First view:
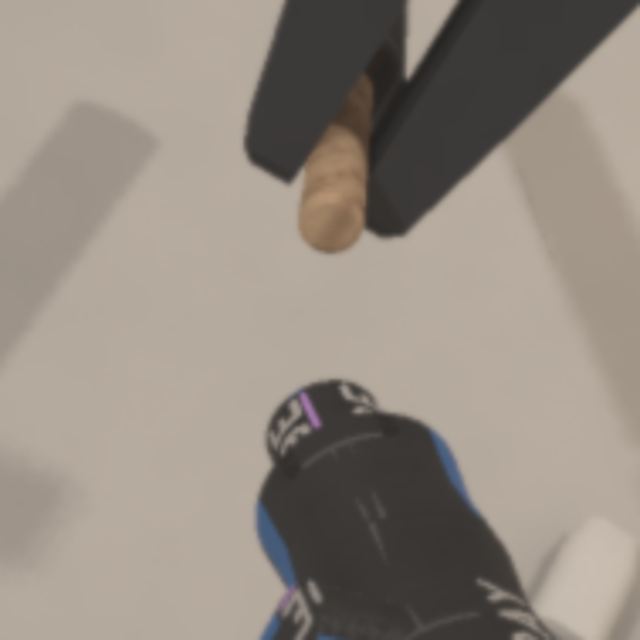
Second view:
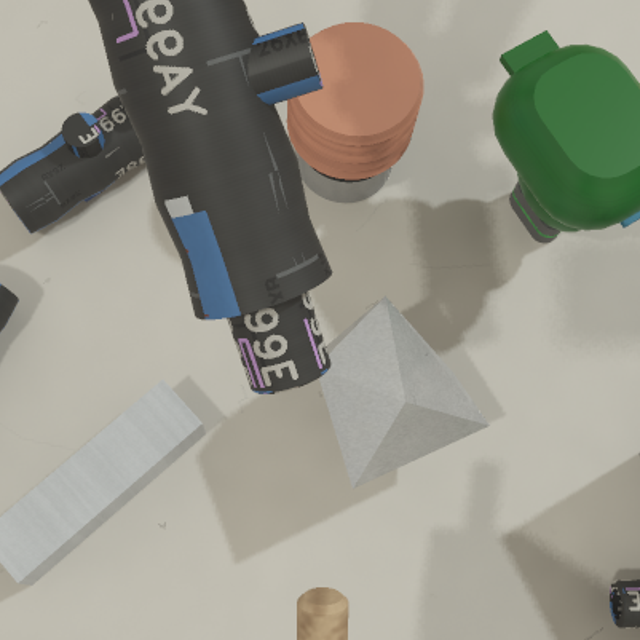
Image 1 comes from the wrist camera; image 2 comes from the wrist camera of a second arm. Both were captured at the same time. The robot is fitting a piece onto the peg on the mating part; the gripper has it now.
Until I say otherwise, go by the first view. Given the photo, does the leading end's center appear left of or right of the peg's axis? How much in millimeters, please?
right, 1.4 mm
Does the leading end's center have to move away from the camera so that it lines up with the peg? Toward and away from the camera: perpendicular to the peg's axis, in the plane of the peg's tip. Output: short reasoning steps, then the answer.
The first view: leading end at (323, 429), peg at (330, 226)
The second view: leading end at (291, 377), peg at (323, 596)
Let g be the gap along the axis, d the offset away from the first view's camera, and s the offset to the right in the first view
s ≈ 1.4 mm
In the first view it looks 18.9 mm out along the axis: 0.37 g + 0.93 d - 0.01 s = 18.9
In the second view it looks 28.1 mm out along the axis: 0.89 g + 0.43 d - 0.17 s = 28.1
Solving: g = 27.3 mm, d = 9.5 mm
So: no
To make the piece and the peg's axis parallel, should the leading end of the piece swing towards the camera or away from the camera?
away
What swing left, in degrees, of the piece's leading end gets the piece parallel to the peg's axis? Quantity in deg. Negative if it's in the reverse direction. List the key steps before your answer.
Leading end at (323, 429)
20 mm back along its center line: (383, 553)
If it were straight, that would be at (313, 537)
The difference has a component of 71.7 px right
At about 11.81 px/mm, that's 71.7 / 11.81 = 6.1 mm
Its rear end leans asin(6.1 / 20) = 18° that way, so its leading end points left
So: -18
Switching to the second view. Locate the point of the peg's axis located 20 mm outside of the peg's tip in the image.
(325, 451)
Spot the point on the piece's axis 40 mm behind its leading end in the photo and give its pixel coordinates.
(193, 80)
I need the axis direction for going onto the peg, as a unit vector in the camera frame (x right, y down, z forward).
[-0.02, 0.97, 0.24]
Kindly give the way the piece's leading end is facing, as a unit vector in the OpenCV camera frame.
[0.30, 0.92, 0.26]
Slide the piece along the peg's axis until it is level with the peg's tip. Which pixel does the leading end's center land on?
(289, 567)
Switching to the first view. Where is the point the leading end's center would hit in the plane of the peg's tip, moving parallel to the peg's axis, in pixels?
(335, 310)
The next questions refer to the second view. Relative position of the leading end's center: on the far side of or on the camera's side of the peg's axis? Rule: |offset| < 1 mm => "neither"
far side
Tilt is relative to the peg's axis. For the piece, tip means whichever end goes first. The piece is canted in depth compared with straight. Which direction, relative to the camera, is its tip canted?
Away from the camera
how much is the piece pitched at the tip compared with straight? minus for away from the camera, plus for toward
-2°
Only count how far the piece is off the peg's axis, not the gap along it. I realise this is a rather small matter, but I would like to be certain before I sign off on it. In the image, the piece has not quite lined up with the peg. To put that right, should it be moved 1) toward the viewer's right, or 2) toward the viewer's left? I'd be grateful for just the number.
1
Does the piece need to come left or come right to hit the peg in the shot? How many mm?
Right, 4.6 mm
